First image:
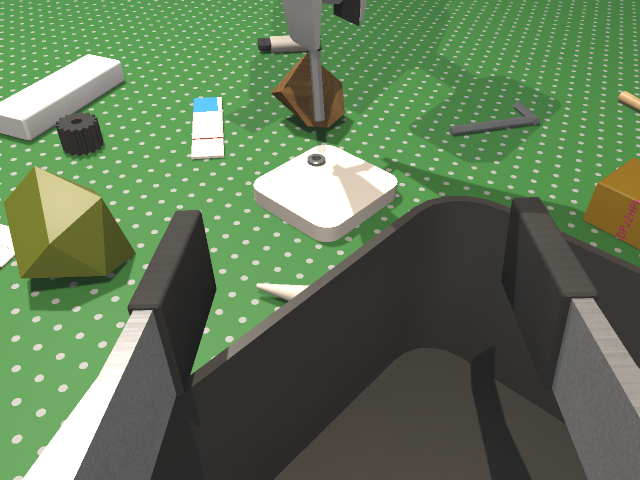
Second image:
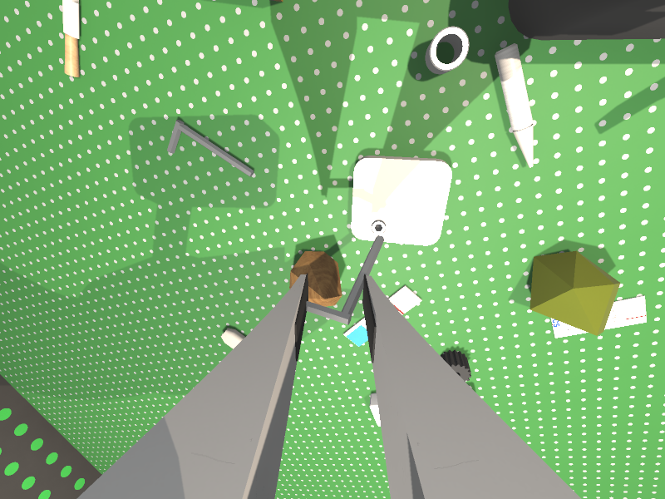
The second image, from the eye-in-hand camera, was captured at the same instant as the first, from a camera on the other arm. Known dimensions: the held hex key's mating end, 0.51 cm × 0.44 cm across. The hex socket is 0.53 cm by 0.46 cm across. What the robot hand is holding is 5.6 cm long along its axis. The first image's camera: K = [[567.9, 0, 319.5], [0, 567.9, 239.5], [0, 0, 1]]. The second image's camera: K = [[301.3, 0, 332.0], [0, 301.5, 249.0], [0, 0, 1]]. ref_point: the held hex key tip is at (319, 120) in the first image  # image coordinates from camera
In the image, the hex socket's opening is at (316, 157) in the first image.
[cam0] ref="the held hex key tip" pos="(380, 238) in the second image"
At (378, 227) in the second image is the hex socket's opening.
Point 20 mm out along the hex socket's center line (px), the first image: (317, 121)
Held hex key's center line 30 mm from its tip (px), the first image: (314, 53)
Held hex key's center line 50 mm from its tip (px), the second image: (347, 311)
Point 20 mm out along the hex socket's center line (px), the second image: (376, 241)
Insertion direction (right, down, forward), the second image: [0.18, -0.44, 0.88]
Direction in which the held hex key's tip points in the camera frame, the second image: [0.39, -0.68, 0.62]
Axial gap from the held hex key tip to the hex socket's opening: 22 mm
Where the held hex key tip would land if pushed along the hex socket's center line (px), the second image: (381, 223)
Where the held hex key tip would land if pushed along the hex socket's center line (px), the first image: (318, 161)
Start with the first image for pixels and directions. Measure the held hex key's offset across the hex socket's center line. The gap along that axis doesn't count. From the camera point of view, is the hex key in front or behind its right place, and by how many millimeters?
In front, 3 mm
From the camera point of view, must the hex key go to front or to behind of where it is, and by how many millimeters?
To behind, 3 mm
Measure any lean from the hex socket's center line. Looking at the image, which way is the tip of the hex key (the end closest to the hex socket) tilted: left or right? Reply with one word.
right
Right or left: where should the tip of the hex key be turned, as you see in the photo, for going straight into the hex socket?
left
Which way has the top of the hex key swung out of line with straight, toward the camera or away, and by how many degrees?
Away from the camera, 23°
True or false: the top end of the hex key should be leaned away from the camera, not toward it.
False
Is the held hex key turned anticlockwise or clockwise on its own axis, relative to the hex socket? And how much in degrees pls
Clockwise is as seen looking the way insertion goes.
Unclear from this view: probably between 21° clockwise and 9° anticlockwise. A closer look or another angle would help.
